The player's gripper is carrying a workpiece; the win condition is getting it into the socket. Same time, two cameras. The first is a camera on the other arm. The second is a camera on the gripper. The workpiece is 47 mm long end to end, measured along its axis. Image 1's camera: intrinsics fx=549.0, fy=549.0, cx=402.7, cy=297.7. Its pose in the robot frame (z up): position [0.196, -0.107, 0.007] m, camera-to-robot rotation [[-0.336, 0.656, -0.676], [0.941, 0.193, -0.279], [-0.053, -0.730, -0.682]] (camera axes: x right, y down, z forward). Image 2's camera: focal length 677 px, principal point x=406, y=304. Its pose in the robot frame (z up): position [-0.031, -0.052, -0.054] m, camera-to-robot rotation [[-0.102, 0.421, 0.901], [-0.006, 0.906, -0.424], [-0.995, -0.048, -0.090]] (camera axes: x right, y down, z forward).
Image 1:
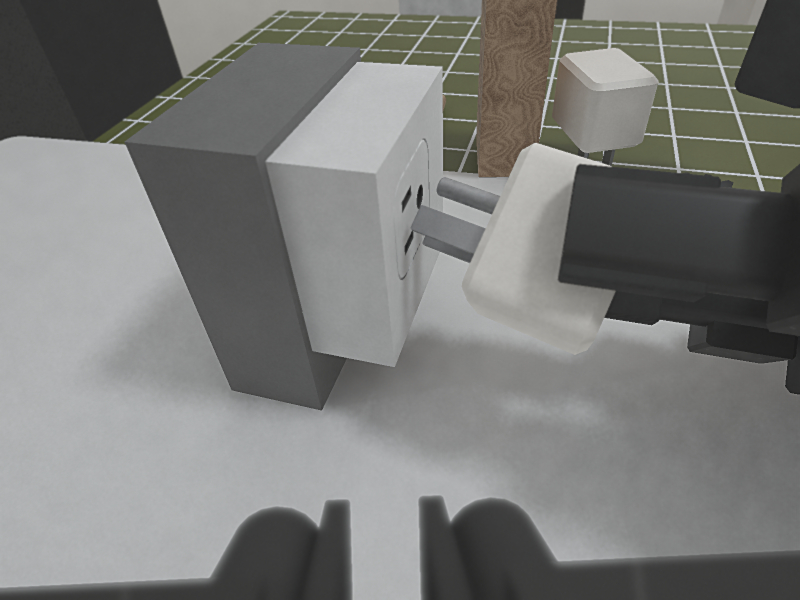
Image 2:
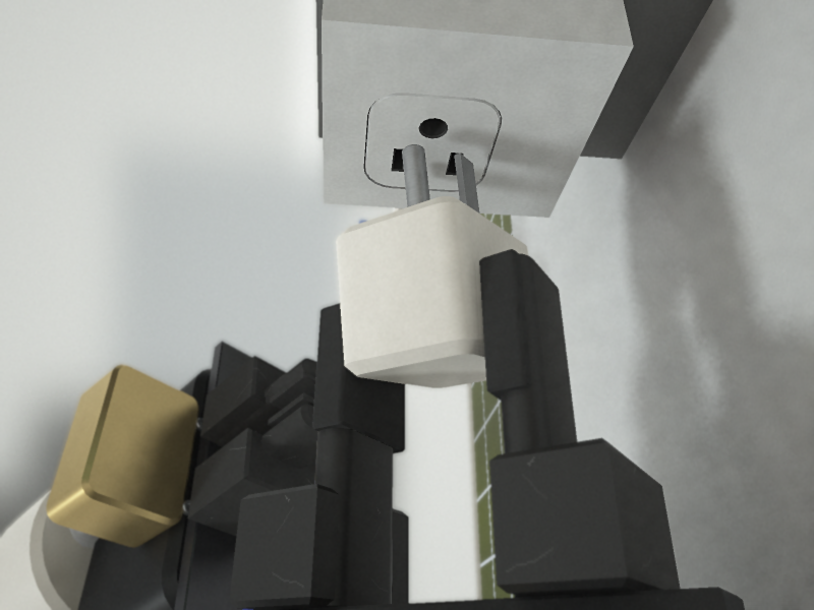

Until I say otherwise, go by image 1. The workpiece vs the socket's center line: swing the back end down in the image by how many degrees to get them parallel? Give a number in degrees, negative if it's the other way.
-13
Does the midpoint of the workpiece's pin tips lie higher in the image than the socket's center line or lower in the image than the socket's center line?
Higher
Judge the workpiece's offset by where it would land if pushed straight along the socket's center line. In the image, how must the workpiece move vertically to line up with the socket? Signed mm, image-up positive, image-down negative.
-1.1 mm
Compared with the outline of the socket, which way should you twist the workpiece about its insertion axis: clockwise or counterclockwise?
Twist it clockwise.
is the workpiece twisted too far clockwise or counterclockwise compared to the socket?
counterclockwise
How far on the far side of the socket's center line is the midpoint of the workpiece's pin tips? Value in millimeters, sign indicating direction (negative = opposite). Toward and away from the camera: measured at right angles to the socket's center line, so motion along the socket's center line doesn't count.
+0.2
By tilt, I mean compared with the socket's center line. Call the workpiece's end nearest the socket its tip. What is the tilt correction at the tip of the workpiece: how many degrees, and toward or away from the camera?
6° toward the camera
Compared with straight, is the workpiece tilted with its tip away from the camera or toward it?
It's tilted with its tip away from the camera.
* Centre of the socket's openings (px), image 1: x=413, y=209
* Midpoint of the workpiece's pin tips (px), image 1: x=430, y=206
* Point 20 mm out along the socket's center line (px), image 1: x=493, y=219
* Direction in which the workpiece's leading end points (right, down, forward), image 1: [-0.87, -0.38, 0.30]
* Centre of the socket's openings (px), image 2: x=429, y=147
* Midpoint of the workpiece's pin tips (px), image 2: x=426, y=158
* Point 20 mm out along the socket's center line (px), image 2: x=431, y=221
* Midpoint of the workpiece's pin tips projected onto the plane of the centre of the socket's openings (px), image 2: x=426, y=144
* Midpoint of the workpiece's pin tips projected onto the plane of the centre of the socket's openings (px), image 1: x=414, y=204
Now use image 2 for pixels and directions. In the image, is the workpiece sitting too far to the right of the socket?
No
